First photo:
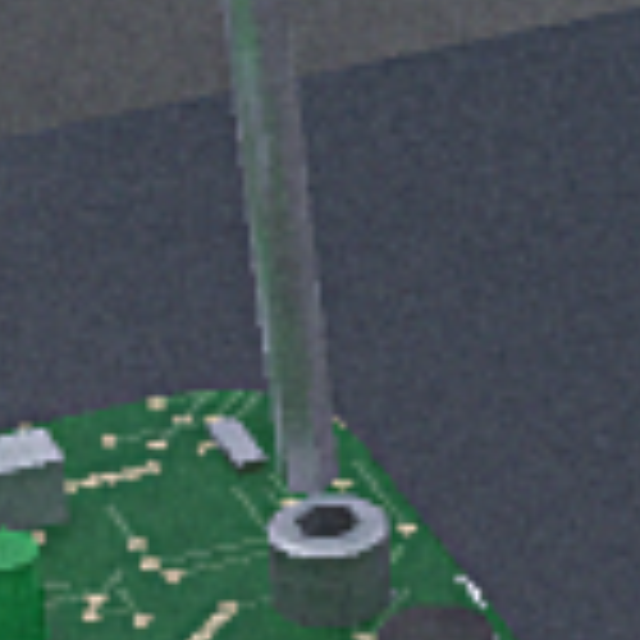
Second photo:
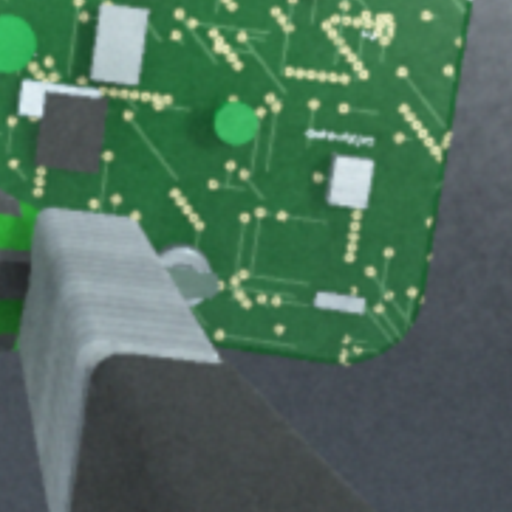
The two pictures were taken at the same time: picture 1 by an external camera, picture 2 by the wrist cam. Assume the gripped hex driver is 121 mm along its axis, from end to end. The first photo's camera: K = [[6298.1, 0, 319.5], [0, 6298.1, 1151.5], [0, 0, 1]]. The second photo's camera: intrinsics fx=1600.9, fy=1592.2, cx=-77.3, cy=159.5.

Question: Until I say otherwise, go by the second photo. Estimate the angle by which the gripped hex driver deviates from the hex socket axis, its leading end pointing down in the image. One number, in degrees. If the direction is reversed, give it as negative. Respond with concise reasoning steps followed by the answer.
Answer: Leading end at x=206, y=284
50 mm back along its center line: x=99, y=279
If it were straight, that would be at x=228, y=367
The difference has a component of 80.2 px up in the image
At about 9.73 px/mm, that's 80.2 / 9.73 = 8.2 mm
Its back end leans asin(8.2 / 50) = 9° that way, so its leading end points down in the image
Answer: 9
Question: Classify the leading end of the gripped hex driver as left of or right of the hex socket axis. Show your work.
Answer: Leading end at x=206, y=284, hex socket at x=181, y=278
Gap along the axis ≈ 1.7 mm
Pushed straight in, it lands at x=206, y=282
Its miss has a component of 25.0 px right
Scale that way ≈ 7.69 px/mm
Offset = 25.0 / 7.69 = 3.3 mm
Answer: Right
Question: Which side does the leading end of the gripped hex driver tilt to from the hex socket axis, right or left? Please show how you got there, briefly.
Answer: Leading end at x=206, y=284
50 mm back along its center line: x=99, y=279
If it were straight, that would be at x=228, y=367
The difference has a component of 129.4 px left
At about 10.02 px/mm, that's 129.4 / 10.02 = 12.9 mm
Its back end leans asin(12.9 / 50) = 15° that way, so its leading end points right
Answer: Right
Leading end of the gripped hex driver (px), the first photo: x=309, y=477
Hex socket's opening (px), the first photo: x=327, y=521
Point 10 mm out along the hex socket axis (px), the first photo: x=319, y=386
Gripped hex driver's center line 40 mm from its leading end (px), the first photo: x=257, y=25
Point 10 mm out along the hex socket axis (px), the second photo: x=183, y=291
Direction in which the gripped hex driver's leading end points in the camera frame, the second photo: [0.38, 0.08, 0.92]
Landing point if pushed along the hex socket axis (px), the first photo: x=310, y=499
